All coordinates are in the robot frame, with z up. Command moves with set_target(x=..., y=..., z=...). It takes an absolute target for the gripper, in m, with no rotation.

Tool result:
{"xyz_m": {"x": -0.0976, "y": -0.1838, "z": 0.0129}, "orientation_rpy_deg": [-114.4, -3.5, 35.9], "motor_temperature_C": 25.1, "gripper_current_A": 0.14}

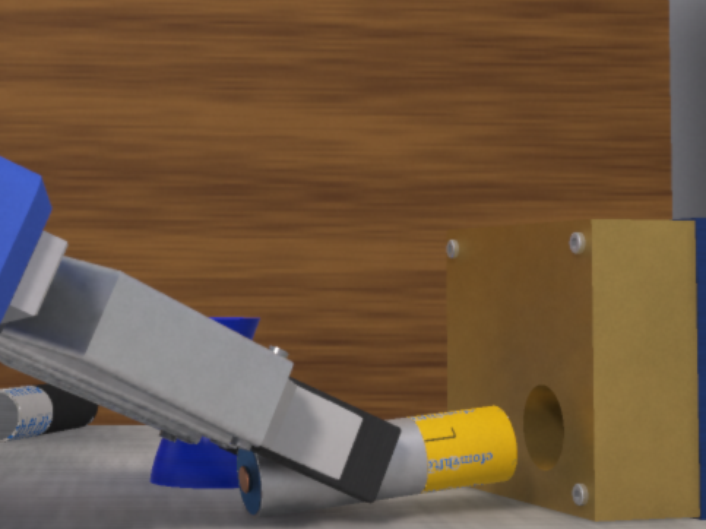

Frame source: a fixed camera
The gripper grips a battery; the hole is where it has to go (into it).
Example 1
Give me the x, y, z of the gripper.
{"x": -0.0976, "y": -0.1838, "z": 0.0129}
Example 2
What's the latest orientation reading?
[-114.4, -3.5, 35.9]
